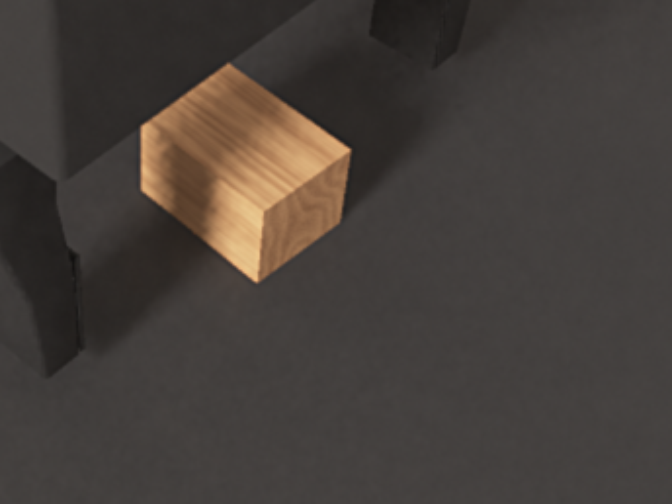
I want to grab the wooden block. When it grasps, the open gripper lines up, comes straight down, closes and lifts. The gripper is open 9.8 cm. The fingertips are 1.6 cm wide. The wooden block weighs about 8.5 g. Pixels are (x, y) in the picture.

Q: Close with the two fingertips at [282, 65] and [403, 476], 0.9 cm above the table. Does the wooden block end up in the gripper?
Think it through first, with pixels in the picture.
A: Way in: clear.
The fingers overlap it by 1.0 cm from their tips.
They meet a corner or a slope.
That's too steep for friction to hold.
Answer: No
